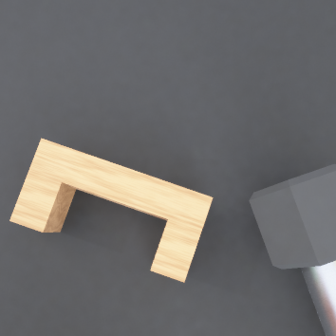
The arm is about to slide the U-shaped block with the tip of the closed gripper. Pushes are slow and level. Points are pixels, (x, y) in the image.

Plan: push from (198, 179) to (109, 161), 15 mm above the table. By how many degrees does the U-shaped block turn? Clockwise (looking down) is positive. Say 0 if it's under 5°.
0
